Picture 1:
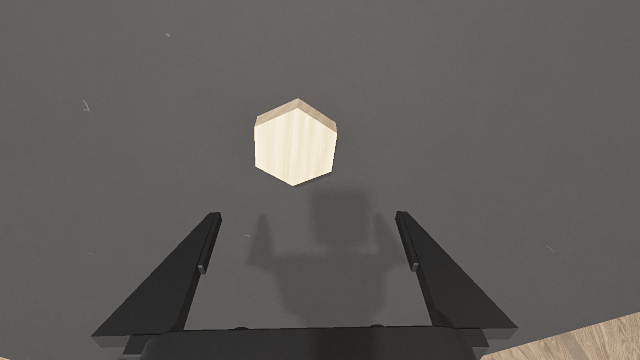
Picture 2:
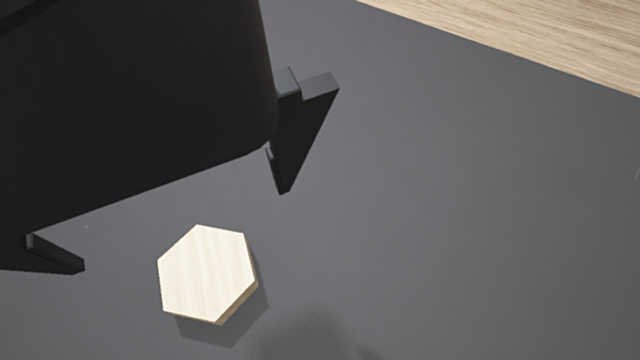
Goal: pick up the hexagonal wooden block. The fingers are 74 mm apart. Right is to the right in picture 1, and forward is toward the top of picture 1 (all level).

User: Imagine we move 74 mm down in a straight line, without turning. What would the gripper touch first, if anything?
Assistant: The table
